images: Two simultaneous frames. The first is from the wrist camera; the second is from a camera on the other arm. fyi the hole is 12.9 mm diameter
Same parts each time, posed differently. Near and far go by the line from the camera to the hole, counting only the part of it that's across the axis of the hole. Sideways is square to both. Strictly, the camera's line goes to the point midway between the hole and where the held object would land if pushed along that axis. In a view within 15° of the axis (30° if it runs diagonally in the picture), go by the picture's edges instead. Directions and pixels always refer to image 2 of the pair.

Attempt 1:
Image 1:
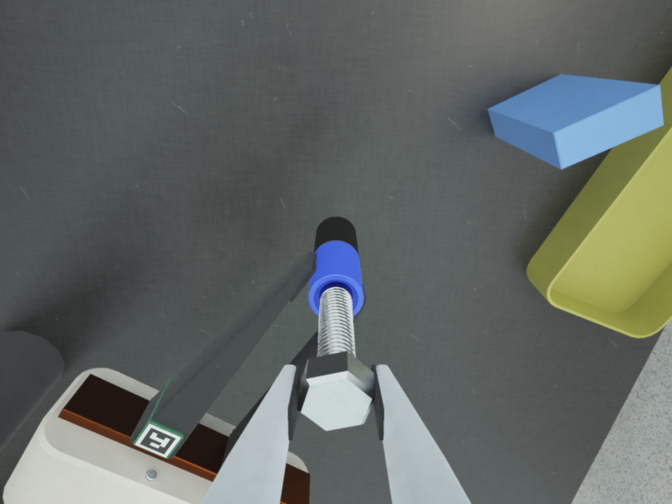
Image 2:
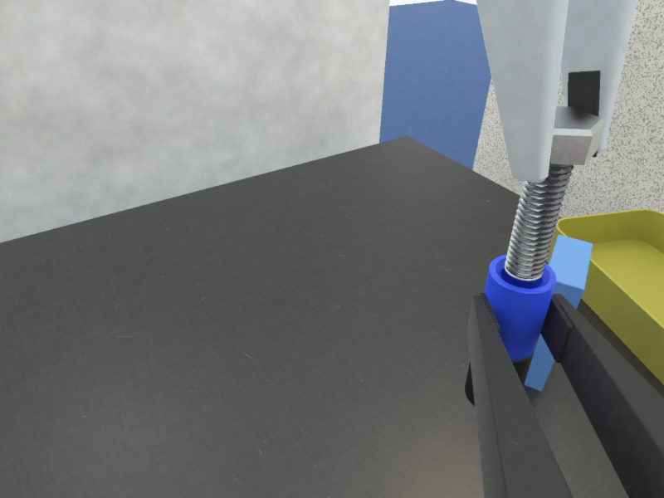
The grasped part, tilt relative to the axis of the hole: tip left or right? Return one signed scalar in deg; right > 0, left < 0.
0
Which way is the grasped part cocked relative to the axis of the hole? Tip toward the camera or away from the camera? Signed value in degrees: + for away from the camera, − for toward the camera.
0
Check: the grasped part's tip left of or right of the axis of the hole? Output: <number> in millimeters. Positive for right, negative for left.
0.0
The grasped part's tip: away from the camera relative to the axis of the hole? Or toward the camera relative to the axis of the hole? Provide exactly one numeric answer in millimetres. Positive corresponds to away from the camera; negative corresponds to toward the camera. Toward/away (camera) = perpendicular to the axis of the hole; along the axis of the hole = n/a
0.0
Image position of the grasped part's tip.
(522, 270)
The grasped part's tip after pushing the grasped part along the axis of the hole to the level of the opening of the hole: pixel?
(522, 271)

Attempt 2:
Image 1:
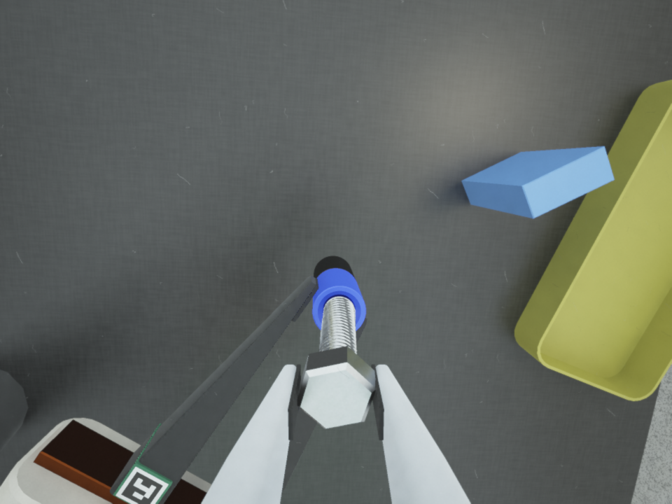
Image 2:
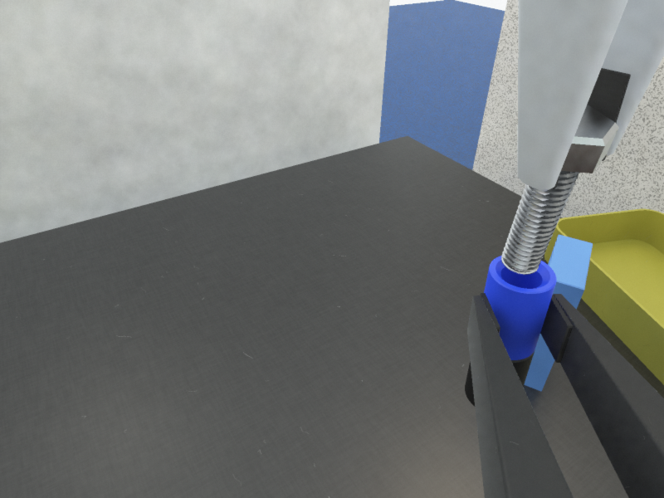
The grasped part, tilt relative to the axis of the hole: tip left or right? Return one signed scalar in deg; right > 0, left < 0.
-5
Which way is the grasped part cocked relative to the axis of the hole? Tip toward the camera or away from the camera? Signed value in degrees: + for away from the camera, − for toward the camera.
8
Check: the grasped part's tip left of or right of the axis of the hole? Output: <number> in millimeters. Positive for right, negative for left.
-1.6
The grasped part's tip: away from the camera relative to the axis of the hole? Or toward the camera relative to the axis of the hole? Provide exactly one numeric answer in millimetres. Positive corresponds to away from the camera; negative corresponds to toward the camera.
0.7
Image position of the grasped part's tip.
(519, 262)
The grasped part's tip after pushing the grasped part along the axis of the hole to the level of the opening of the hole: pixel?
(517, 269)

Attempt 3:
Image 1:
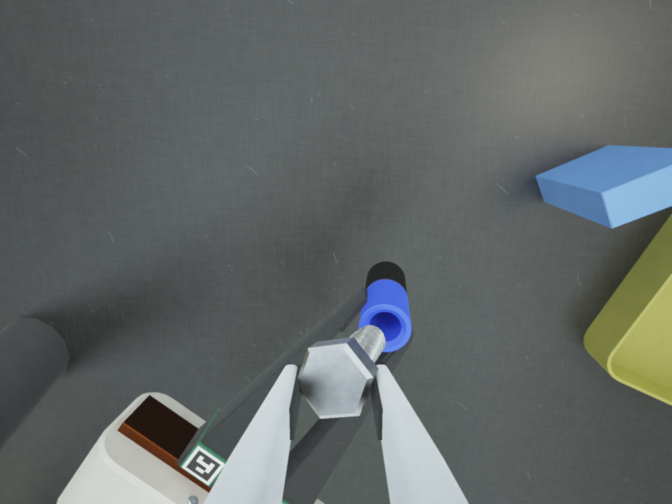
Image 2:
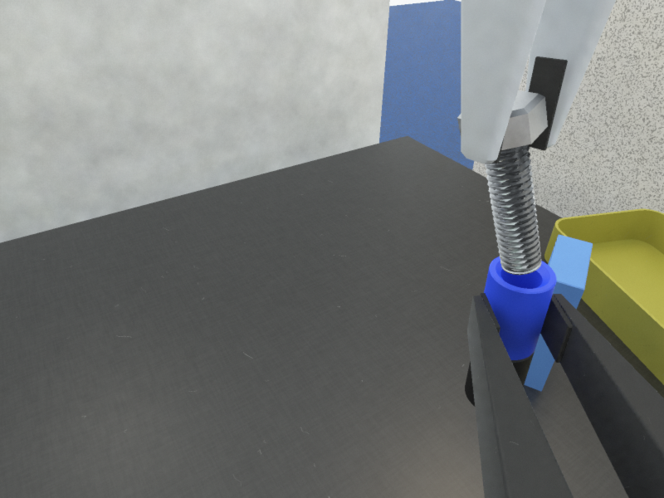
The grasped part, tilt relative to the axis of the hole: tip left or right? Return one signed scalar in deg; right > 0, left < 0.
17
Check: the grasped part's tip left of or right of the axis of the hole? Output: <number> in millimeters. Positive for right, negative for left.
-0.9
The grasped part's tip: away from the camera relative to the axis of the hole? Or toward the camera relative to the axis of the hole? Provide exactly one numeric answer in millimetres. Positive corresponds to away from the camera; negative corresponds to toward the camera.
-5.5
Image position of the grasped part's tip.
(521, 264)
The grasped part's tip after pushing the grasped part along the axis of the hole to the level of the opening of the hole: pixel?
(516, 281)

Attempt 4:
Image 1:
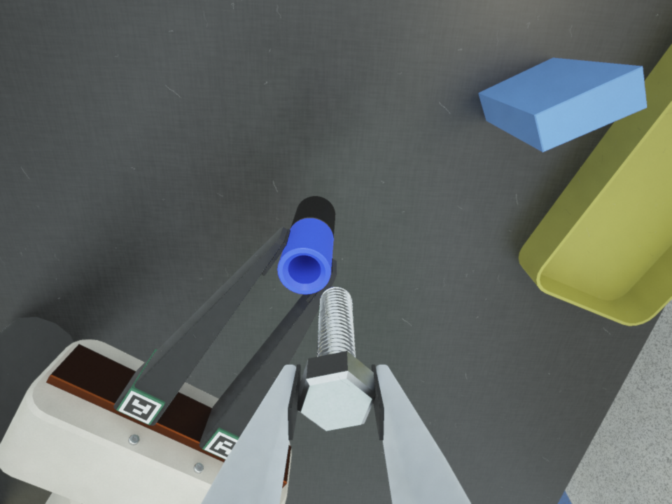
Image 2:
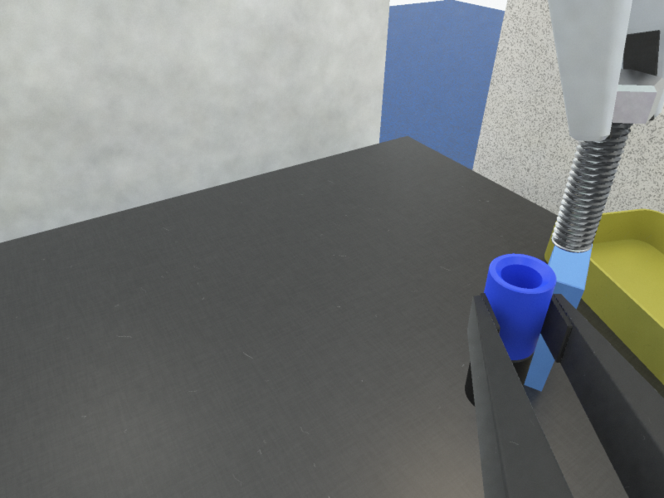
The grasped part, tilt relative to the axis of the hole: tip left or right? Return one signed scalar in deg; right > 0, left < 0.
0
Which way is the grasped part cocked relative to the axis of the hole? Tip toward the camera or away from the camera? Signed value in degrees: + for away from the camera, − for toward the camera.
-2
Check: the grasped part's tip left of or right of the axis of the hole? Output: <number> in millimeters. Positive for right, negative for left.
11.2
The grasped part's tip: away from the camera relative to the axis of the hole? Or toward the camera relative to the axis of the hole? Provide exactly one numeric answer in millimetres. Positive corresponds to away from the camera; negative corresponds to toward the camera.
8.6
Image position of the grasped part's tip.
(570, 243)
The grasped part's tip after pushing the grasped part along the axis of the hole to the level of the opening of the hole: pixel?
(563, 266)

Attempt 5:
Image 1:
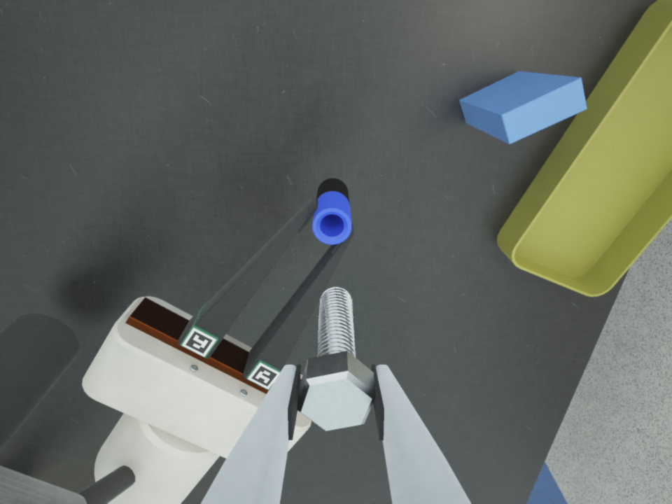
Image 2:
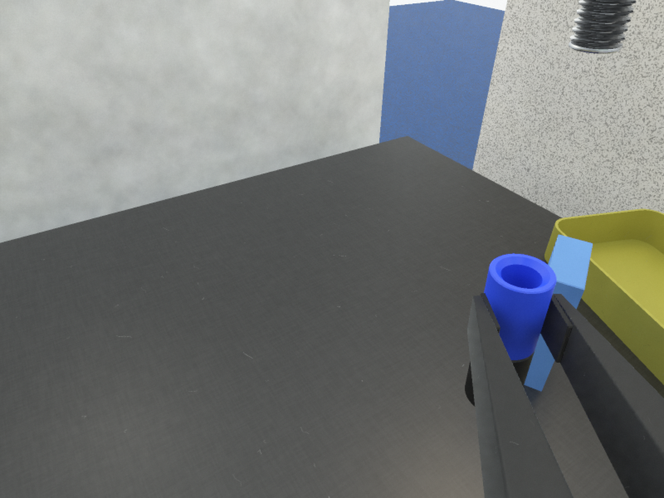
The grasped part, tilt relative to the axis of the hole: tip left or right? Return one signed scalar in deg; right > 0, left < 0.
0
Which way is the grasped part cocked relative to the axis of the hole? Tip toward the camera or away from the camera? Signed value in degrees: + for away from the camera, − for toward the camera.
0
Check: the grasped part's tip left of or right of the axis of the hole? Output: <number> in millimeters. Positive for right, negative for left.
3.0
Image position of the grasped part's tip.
(594, 47)
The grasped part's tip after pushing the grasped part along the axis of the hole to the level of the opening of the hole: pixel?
(532, 272)

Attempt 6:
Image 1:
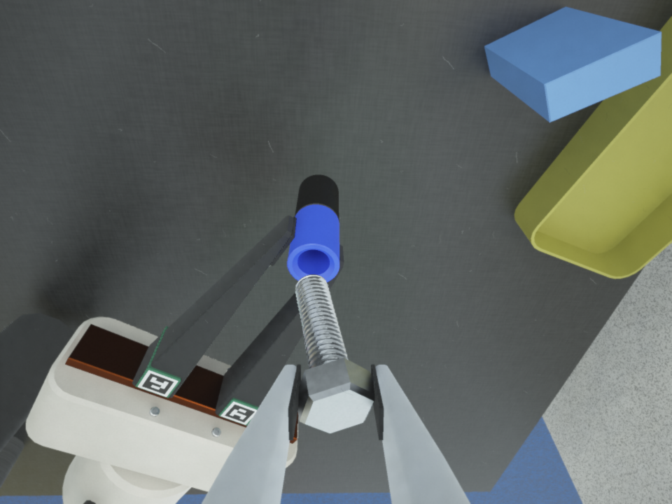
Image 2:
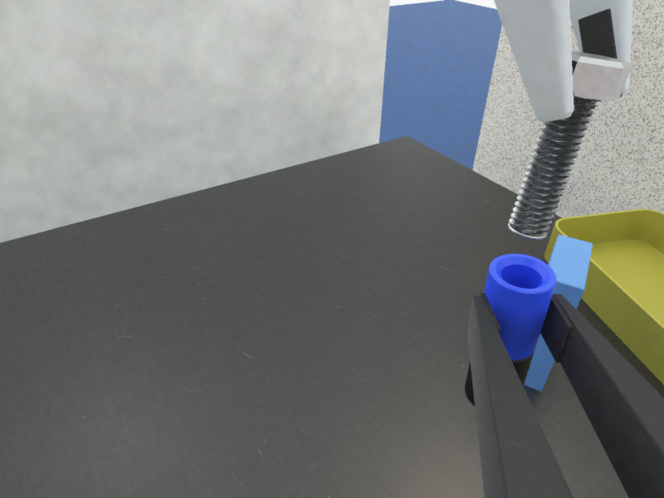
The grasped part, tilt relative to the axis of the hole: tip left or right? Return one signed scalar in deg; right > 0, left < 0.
-5
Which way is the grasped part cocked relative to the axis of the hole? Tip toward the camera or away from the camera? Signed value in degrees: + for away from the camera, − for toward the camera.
-10
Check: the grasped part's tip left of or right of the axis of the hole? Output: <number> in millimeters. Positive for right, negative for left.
-1.8
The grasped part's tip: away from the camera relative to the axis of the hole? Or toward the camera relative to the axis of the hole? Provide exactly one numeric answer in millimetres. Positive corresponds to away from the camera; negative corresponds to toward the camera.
0.9
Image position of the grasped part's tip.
(526, 231)
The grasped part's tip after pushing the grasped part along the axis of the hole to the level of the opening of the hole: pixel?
(517, 268)
